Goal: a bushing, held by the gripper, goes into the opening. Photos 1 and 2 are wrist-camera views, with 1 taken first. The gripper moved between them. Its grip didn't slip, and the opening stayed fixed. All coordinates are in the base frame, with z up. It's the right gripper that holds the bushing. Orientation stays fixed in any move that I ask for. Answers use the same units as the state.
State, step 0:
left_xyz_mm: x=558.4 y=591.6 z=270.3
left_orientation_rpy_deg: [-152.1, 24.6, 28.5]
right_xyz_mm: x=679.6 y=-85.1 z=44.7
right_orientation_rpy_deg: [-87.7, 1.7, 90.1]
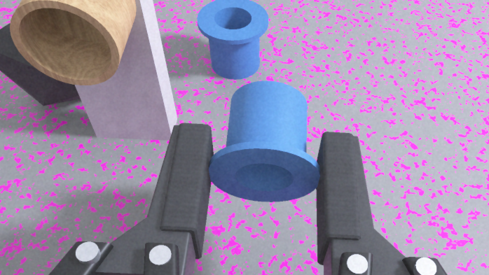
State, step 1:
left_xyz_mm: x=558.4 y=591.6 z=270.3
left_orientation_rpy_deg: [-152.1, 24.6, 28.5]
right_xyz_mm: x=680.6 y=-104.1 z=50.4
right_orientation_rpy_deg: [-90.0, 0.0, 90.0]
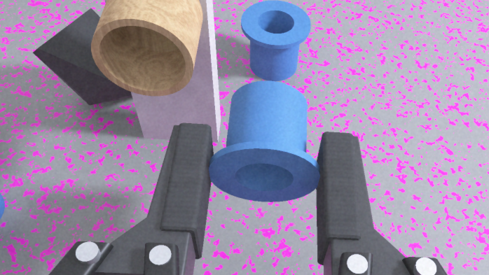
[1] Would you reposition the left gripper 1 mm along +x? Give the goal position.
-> x=559.4 y=591.6 z=270.3
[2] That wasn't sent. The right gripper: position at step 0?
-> x=679.6 y=-85.1 z=44.7
